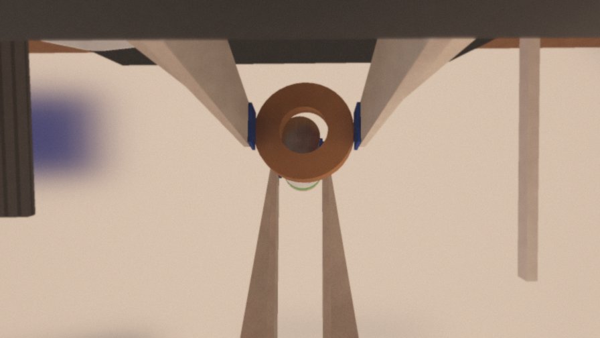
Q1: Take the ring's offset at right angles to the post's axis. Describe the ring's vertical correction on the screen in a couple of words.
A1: Move it up
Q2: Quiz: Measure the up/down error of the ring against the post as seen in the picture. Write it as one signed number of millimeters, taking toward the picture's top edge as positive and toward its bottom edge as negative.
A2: -1.4 mm
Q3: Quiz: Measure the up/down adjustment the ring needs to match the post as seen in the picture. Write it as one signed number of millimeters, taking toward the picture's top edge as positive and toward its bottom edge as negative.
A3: +1.4 mm
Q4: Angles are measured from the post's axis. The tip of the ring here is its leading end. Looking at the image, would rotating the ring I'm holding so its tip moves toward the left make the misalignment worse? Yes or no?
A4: No
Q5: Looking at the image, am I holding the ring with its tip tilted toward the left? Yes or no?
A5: No
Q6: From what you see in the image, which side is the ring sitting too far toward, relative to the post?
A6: The right
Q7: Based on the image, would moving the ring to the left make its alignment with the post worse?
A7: No
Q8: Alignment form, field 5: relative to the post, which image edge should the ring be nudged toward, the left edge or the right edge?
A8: Left edge
